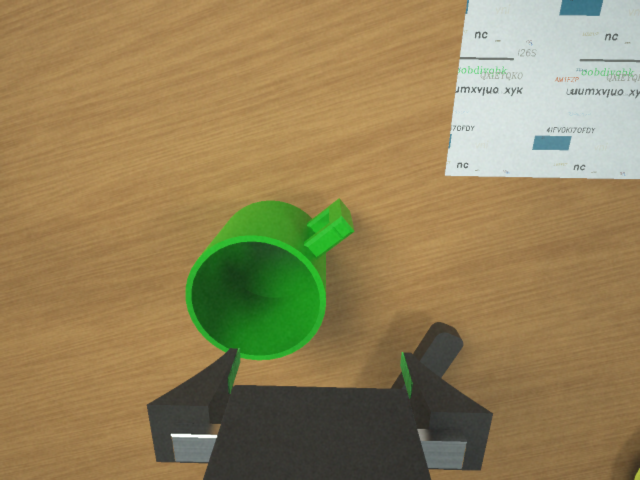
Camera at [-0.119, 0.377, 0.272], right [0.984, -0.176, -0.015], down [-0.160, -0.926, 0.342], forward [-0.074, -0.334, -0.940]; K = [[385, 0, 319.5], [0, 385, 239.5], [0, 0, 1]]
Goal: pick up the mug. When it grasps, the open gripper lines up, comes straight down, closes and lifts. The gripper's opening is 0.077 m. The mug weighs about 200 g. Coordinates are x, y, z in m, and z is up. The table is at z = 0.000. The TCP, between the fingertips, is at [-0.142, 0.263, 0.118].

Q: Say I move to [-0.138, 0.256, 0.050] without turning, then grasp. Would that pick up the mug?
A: Yes
